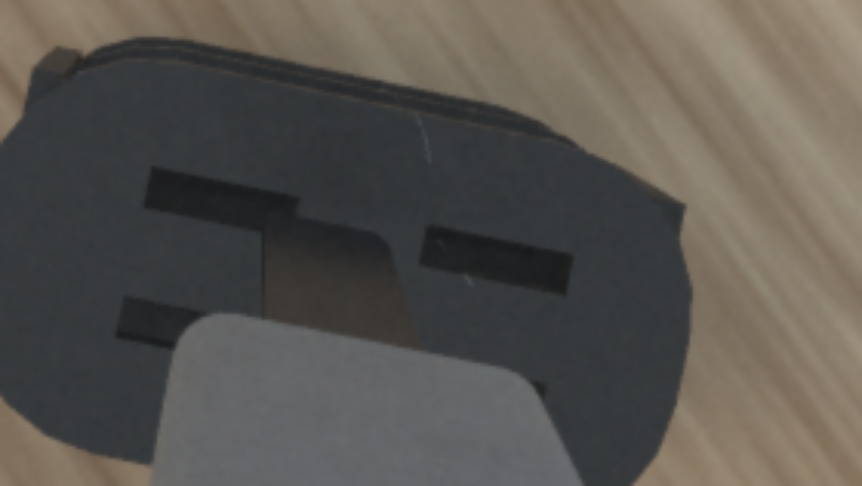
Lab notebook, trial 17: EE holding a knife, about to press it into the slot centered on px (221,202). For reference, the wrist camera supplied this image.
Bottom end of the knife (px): (323,224)
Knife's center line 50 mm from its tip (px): (341,334)
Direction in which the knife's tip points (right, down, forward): [-0.01, -0.01, 1.00]
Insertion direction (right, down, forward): [-0.04, 0.02, 1.00]
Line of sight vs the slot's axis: 7°
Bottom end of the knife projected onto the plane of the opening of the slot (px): (321,218)
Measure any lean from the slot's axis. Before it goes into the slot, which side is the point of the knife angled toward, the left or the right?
It's angled toward the right.
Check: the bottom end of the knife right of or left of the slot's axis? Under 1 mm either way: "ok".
Right
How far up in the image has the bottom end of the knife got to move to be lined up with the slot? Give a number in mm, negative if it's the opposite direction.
1.6
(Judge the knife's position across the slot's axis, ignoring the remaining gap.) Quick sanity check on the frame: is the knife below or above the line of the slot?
Below
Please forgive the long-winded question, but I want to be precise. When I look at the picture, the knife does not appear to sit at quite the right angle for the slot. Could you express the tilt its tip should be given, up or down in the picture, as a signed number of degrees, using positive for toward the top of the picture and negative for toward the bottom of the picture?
-2°
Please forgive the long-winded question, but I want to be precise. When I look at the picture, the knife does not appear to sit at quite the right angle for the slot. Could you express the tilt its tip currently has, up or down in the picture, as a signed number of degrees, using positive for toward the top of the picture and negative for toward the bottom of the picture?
+2°
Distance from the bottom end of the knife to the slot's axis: 9.5 mm
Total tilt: 2°
